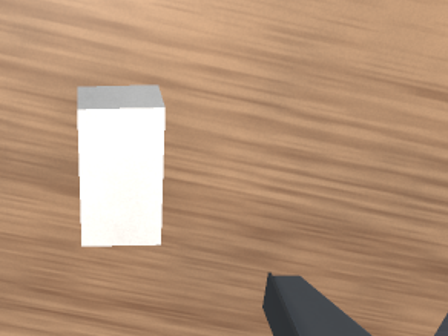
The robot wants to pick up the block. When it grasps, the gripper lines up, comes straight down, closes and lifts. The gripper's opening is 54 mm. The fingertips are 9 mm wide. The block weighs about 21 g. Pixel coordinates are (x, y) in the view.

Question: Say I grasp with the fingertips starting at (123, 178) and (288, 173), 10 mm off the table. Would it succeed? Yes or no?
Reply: No
